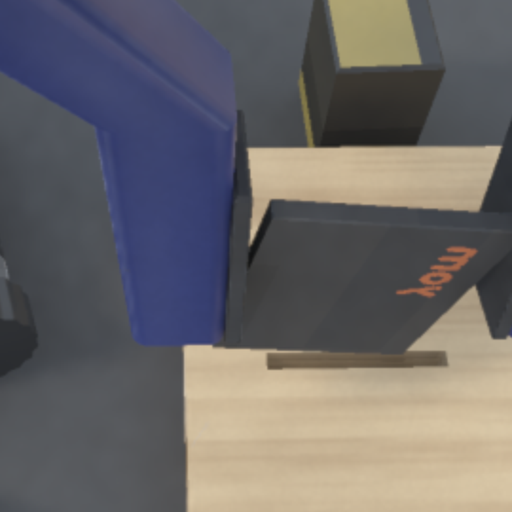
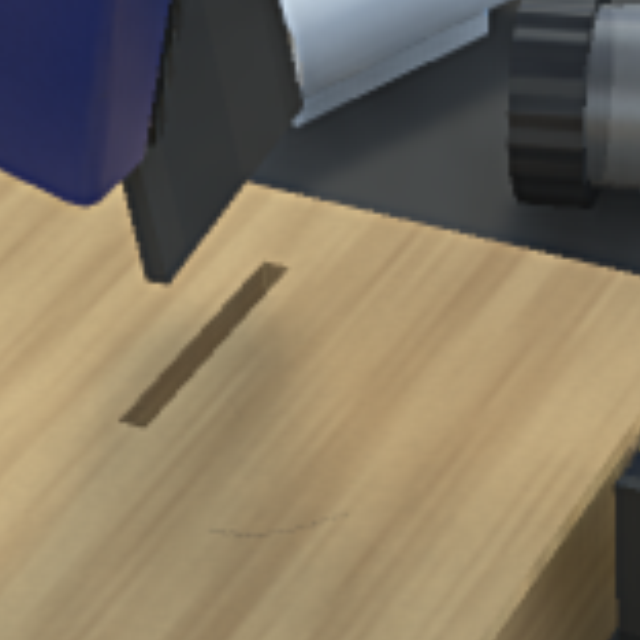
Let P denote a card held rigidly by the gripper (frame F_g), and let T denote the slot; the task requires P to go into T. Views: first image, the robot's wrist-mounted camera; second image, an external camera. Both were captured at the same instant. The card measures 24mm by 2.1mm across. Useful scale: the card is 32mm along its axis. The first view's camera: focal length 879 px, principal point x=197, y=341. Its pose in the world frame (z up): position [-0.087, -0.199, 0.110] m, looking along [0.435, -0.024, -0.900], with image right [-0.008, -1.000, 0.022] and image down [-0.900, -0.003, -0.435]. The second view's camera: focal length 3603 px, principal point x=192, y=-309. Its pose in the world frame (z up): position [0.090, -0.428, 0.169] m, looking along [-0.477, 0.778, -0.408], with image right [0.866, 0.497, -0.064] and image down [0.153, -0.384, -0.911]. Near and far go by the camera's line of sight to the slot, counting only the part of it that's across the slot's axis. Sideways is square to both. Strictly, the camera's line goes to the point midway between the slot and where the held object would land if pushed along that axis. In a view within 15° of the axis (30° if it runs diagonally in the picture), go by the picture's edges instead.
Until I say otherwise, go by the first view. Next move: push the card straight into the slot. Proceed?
Not yet. Tilt the card's tail end 8 degrees left, pivoting on its leading end. Move the card 6.6 mm right and 4.9 mm to the far side. Then slide it straight in.
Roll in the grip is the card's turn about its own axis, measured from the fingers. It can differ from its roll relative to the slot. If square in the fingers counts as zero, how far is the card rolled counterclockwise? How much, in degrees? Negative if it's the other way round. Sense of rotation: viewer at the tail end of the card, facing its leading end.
0
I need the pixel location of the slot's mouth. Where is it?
x=357, y=359
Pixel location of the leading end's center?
x=307, y=344
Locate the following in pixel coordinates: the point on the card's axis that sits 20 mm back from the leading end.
x=359, y=273
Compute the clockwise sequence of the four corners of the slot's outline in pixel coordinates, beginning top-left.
x=266, y=352, x=445, y=350, x=448, y=366, x=267, y=369
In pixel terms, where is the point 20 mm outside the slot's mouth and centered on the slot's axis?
x=390, y=286
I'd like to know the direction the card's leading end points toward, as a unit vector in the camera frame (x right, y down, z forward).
[-0.15, 0.36, 0.92]
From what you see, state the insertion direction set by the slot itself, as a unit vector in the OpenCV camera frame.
[-0.02, 0.44, 0.90]
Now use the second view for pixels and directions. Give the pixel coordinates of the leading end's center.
x=227, y=193
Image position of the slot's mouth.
x=206, y=342
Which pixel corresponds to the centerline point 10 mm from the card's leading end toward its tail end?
x=204, y=93
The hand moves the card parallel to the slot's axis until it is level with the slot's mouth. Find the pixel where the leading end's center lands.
x=234, y=285
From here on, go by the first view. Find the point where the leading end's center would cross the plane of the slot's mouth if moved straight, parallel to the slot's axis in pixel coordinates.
x=298, y=372
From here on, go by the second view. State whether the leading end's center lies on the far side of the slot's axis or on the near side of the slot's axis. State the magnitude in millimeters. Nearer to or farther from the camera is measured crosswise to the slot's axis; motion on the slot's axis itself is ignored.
7.8 mm to the far side
